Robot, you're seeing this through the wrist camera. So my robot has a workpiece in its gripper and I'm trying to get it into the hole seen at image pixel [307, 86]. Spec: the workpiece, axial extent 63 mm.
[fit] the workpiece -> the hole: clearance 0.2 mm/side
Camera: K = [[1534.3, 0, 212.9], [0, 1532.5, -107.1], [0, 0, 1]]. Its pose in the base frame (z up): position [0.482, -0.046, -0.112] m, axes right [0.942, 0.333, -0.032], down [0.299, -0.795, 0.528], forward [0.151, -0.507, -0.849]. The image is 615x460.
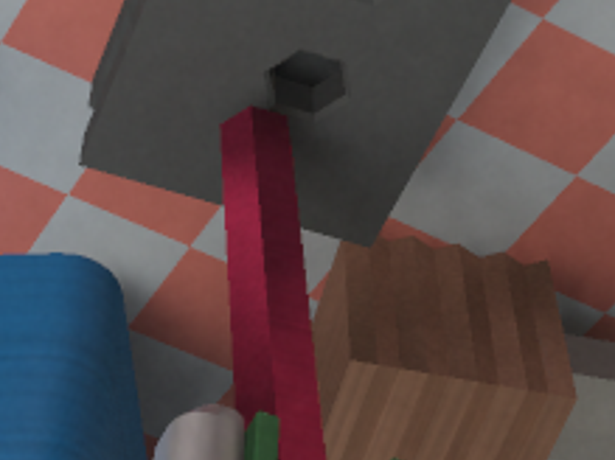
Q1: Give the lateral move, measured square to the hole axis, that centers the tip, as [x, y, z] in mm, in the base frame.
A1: [3.3, 5.5, 0.0]
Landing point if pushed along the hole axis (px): (255, 118)

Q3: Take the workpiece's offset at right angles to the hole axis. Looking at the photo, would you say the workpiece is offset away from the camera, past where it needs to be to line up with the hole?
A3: Yes

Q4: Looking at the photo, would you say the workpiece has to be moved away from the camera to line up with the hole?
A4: No
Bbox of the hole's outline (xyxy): [269, 55, 345, 116]
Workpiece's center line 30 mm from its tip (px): (276, 383)
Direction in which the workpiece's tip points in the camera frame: [-0.03, -0.53, 0.85]

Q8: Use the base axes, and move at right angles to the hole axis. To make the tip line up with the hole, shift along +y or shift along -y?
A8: +y

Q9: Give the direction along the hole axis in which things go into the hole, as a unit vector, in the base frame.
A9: [0.00, 0.00, -1.00]

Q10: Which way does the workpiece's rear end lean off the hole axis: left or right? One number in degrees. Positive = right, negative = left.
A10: 4

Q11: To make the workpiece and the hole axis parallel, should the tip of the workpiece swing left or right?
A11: Right
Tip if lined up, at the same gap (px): (308, 99)
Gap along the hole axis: 2.0 mm
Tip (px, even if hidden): (255, 131)

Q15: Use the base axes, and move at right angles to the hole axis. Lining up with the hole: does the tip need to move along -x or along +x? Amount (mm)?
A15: +x, 3.3 mm
